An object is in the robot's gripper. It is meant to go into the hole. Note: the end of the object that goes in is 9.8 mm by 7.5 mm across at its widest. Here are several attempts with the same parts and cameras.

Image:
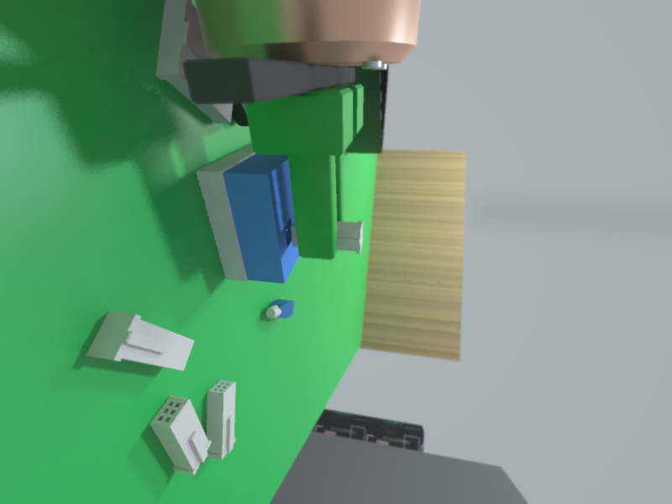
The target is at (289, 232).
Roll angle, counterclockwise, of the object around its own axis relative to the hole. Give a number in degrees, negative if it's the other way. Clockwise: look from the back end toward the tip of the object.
0

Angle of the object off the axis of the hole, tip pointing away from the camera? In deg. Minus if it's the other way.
0

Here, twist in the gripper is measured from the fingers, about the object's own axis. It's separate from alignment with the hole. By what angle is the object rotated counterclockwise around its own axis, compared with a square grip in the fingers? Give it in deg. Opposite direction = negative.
0

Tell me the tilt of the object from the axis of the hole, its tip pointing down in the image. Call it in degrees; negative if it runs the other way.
0

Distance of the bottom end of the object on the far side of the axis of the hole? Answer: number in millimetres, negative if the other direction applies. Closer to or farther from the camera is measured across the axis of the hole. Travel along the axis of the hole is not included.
0.0
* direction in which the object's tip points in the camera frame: [-0.98, -0.07, 0.17]

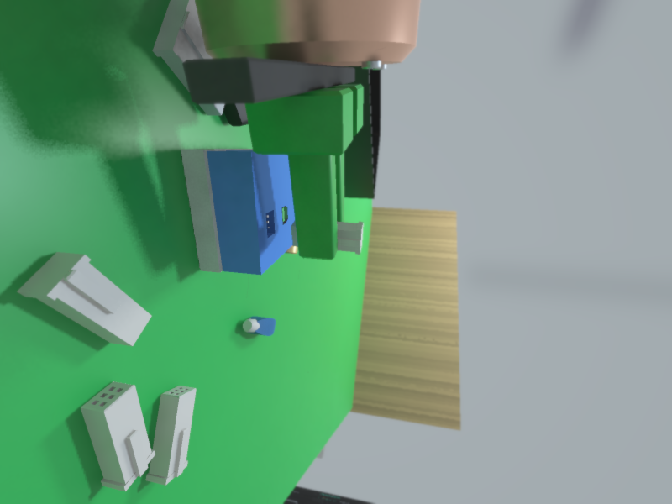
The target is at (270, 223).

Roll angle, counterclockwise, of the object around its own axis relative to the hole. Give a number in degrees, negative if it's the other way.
12

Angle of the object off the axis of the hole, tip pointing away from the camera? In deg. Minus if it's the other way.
-2

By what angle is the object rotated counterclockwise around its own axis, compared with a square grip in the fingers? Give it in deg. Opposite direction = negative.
0

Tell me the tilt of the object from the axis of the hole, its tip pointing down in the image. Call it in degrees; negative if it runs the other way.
-1

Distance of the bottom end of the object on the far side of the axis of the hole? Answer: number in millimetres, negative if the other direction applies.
2.9
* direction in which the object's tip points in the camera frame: [-0.99, -0.09, 0.14]

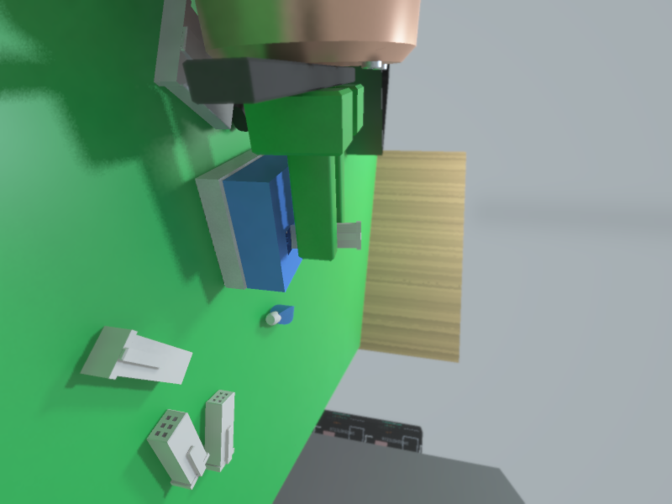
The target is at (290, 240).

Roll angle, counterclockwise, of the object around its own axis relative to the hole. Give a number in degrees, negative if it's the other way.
-21

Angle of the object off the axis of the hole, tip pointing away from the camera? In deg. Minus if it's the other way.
-5

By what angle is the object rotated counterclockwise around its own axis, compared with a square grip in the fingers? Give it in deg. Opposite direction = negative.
-21

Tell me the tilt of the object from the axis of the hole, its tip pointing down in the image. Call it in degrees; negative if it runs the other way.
5

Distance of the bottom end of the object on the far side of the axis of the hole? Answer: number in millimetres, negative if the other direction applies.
0.4
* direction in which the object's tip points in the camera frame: [-1.00, 0.01, 0.08]

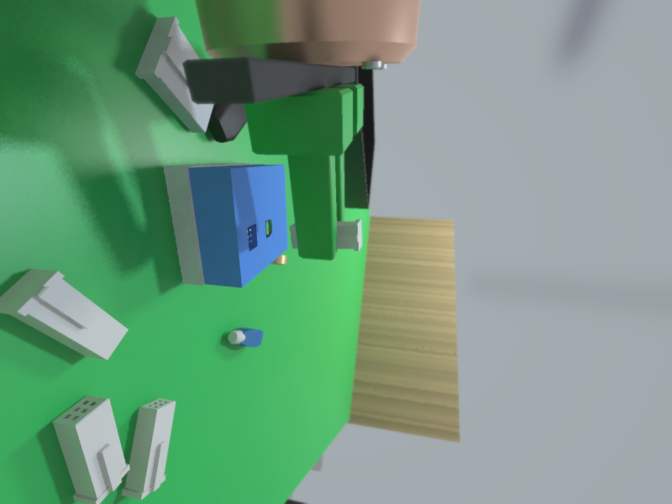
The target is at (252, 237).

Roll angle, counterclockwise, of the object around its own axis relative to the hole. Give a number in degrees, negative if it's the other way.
2

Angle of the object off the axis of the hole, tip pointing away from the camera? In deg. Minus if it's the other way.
5

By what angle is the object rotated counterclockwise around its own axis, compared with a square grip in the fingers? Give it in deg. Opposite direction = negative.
-12

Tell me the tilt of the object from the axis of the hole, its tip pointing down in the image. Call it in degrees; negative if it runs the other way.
3

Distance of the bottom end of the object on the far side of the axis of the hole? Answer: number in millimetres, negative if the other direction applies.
3.4
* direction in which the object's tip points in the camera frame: [-0.97, -0.01, 0.26]

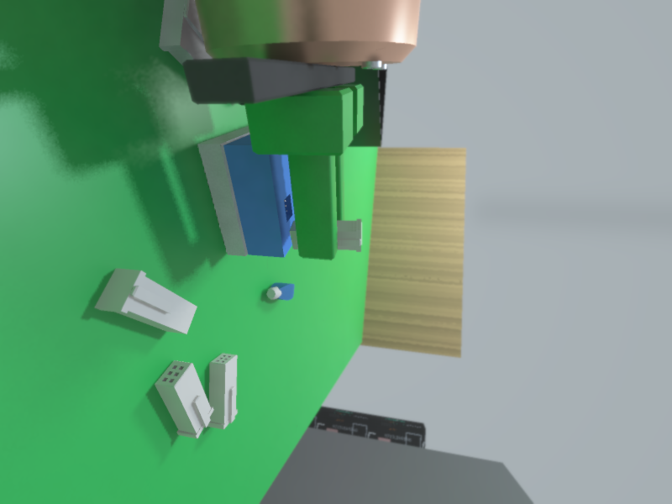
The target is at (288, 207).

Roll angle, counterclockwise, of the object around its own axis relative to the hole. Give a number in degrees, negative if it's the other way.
9

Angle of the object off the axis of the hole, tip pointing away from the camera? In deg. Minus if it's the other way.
-4

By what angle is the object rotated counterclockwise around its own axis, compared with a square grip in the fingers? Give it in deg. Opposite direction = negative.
9

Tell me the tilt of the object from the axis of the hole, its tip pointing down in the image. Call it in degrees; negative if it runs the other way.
3

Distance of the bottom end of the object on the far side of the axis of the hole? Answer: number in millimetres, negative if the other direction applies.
-5.5
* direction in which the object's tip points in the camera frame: [-0.99, -0.01, 0.11]

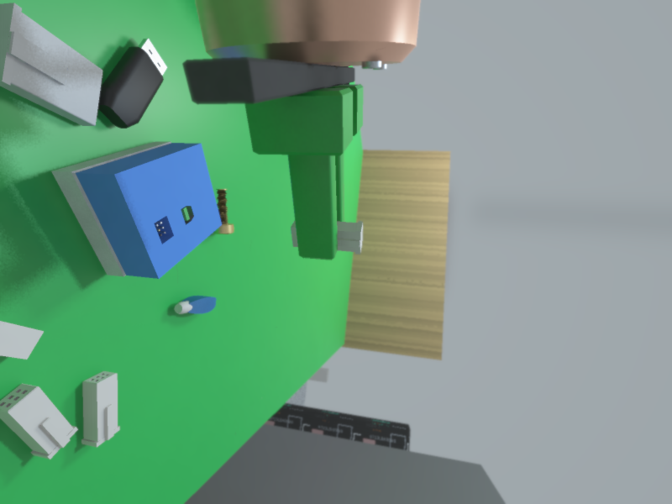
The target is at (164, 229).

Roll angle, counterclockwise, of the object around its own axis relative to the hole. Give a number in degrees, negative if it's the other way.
3

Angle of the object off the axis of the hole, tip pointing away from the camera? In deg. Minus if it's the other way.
-1

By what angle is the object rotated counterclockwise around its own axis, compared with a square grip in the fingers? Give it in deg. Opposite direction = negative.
3

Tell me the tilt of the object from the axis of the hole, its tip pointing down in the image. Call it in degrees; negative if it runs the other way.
-1

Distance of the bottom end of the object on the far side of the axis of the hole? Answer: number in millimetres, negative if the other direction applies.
3.6
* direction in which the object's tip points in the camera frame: [-0.98, -0.09, 0.15]
